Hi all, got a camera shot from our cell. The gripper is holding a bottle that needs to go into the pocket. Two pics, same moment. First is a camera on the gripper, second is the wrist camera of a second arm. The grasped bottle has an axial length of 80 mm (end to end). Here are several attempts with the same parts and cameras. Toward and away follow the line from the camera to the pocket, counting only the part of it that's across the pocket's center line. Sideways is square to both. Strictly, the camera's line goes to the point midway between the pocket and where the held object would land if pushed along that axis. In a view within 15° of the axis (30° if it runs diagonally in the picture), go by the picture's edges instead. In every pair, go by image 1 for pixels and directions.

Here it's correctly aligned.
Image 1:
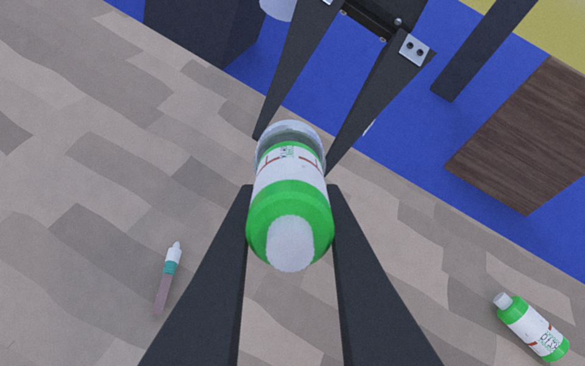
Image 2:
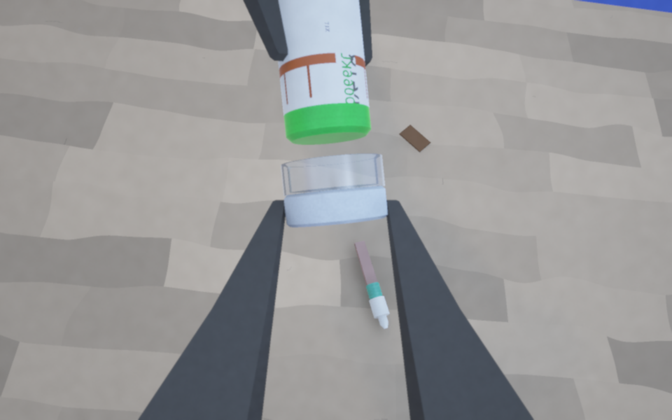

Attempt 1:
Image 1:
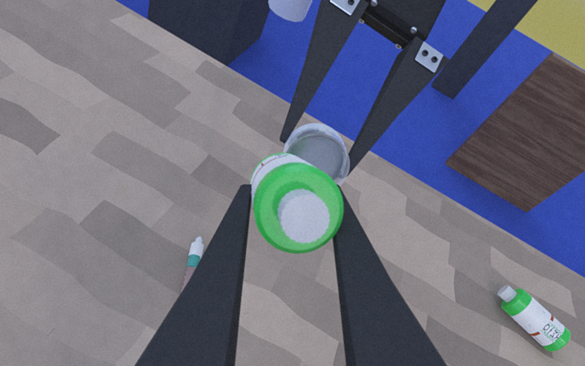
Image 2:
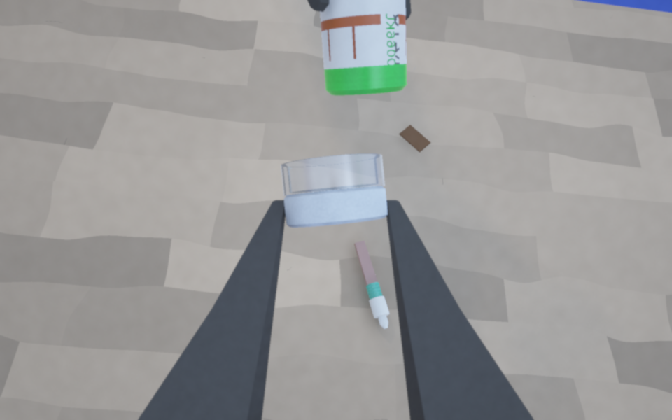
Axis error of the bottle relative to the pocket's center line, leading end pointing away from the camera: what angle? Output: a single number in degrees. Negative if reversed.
14

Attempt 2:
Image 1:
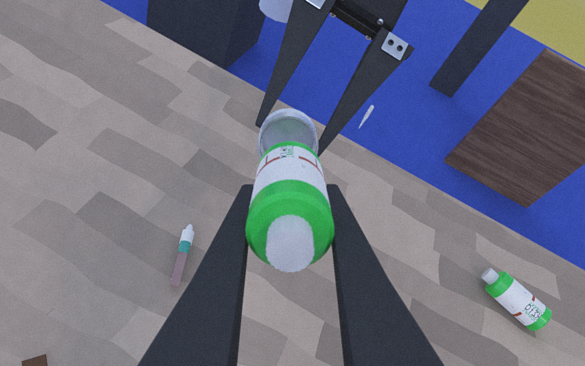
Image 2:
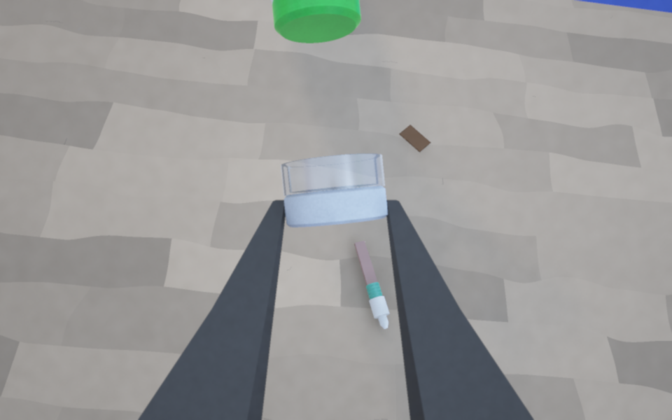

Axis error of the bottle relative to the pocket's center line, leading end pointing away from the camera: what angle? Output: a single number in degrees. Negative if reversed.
0

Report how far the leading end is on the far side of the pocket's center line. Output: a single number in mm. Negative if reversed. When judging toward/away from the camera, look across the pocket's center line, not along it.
-2.1

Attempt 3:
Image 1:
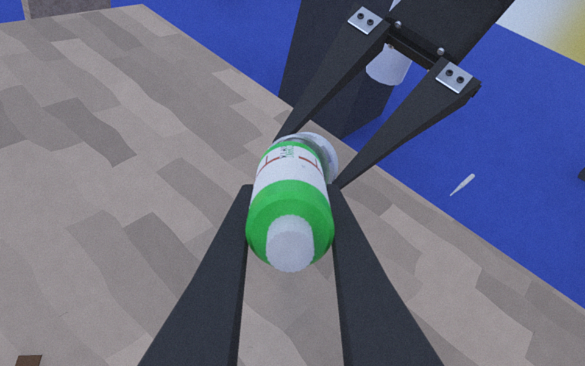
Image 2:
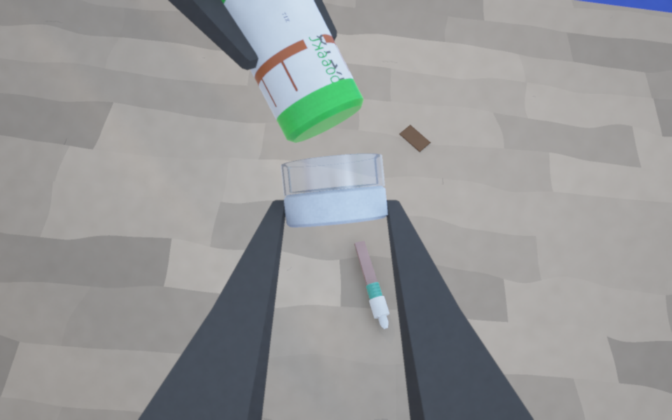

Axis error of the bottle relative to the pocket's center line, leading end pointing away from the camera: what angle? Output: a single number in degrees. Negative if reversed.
12

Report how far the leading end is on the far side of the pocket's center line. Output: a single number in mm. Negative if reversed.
-2.4

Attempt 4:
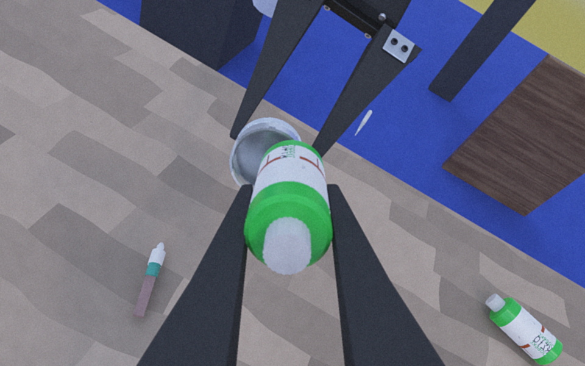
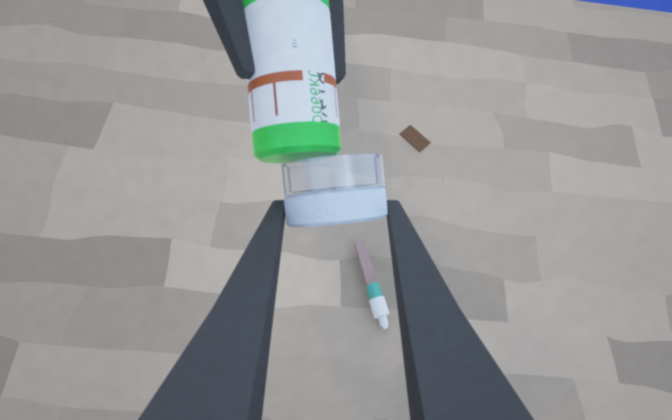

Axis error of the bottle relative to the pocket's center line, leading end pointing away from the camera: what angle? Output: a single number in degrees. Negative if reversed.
-1

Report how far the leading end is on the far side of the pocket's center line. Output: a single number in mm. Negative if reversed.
1.1

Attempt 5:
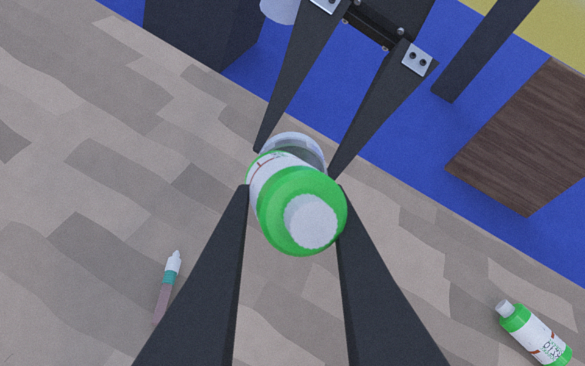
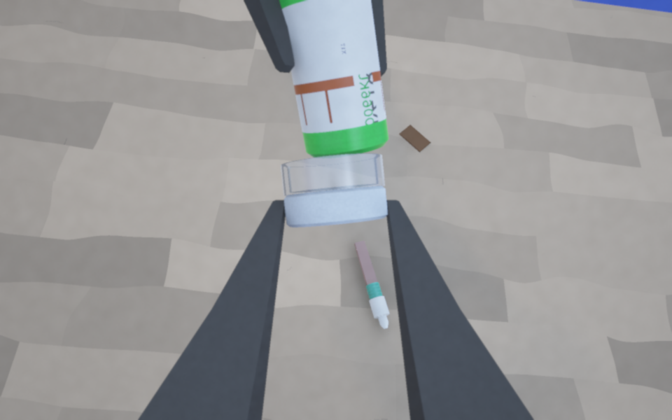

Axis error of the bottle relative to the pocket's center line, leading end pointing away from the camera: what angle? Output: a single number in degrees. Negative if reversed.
11
